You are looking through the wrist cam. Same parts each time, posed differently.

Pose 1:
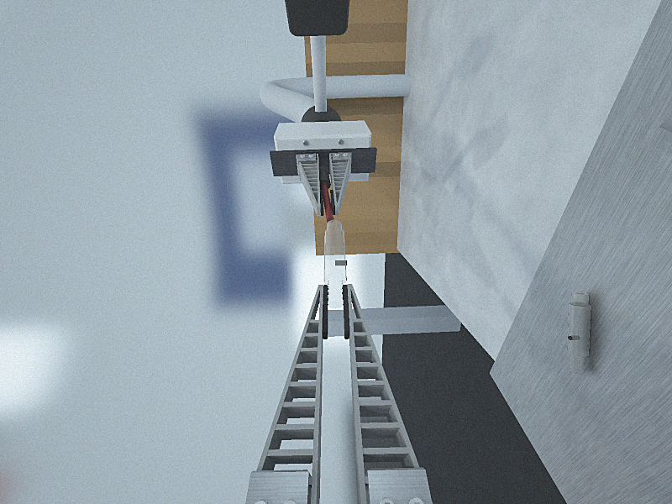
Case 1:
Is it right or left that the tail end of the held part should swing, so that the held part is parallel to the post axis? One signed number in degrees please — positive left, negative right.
-6
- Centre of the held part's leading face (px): [334, 225]
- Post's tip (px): [330, 220]
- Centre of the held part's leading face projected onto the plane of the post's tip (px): [333, 219]
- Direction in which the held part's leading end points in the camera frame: [-0.01, -0.69, 0.72]

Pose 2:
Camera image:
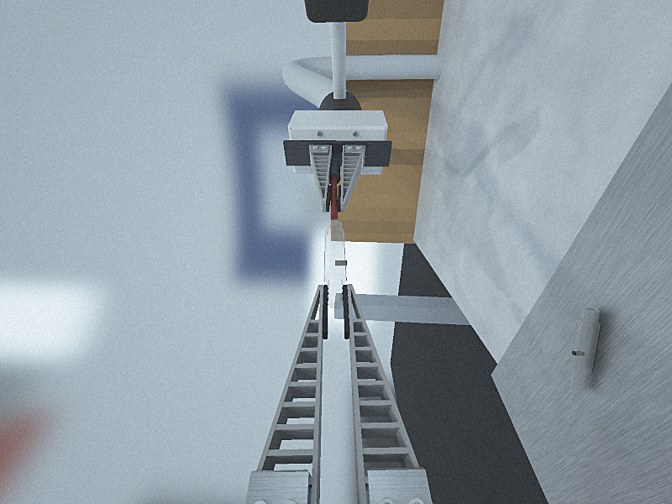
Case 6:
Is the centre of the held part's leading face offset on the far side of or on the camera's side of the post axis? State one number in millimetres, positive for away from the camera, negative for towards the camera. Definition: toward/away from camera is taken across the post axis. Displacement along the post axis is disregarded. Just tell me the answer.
0
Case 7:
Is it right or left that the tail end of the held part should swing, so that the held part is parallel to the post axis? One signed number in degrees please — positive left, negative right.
0
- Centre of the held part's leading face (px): [334, 225]
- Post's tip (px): [334, 217]
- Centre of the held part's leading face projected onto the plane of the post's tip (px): [334, 217]
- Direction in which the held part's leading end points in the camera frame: [-0.01, -0.69, 0.72]
